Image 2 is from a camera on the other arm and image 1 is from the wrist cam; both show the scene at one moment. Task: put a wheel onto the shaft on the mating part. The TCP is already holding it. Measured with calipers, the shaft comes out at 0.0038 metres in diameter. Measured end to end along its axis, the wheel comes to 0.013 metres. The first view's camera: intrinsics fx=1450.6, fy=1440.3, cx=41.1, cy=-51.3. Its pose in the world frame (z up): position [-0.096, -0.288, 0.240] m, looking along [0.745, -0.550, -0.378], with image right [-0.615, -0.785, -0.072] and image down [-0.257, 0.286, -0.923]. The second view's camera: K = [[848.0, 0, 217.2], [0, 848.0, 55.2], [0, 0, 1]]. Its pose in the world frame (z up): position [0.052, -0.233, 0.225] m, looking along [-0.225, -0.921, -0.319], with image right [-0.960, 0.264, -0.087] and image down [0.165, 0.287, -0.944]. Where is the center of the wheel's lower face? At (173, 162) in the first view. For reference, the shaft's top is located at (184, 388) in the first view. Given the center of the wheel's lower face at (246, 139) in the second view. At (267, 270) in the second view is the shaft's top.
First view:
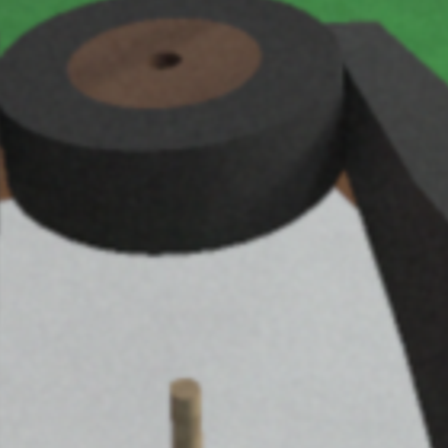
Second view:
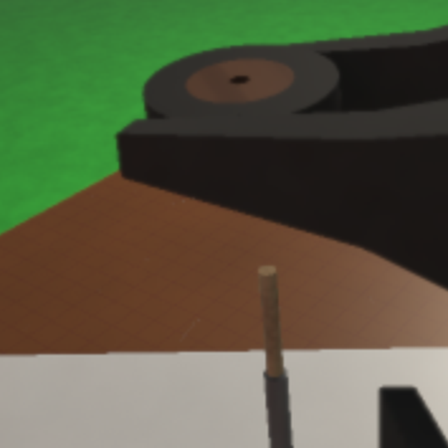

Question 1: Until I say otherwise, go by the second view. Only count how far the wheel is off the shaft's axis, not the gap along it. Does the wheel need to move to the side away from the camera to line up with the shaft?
No
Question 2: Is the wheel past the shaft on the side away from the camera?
Yes
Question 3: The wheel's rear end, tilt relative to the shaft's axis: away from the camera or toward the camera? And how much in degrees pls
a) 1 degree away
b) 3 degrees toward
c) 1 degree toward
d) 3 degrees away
b
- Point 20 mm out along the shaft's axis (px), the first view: (178, 247)
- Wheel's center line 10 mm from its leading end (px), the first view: (166, 84)
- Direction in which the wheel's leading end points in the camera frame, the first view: [0.12, 0.92, 0.38]
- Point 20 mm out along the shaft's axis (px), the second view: (260, 185)
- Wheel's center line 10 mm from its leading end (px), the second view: (241, 94)
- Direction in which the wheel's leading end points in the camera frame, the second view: [0.10, 0.93, 0.36]
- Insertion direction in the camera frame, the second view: [0.09, 0.94, 0.32]
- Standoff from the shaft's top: 2.99 cm
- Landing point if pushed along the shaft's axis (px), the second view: (256, 268)
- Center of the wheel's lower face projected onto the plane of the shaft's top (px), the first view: (183, 375)
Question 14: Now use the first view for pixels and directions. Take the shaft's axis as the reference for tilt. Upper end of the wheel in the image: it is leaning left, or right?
left
